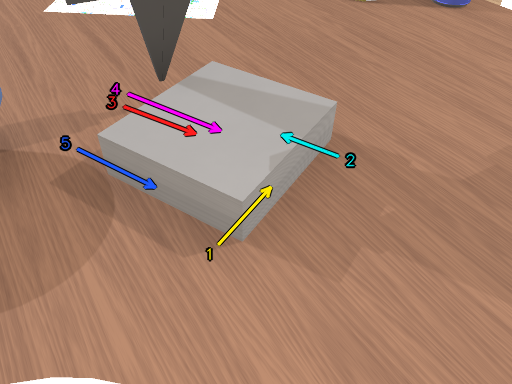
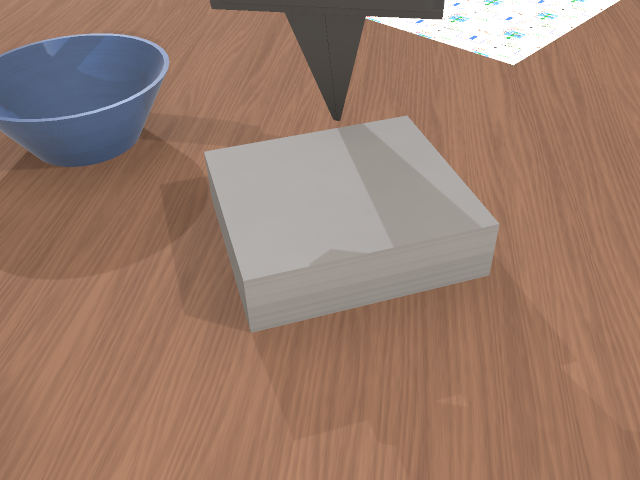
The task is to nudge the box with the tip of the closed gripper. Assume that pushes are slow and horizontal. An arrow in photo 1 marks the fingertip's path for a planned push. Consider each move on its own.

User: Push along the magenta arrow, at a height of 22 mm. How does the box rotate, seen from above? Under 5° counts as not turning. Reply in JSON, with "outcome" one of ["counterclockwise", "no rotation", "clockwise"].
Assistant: {"outcome": "no rotation"}

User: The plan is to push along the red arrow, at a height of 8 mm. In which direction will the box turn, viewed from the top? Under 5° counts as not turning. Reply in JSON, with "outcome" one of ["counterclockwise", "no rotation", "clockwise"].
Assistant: {"outcome": "no rotation"}

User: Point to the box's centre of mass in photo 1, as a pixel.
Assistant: (225, 137)
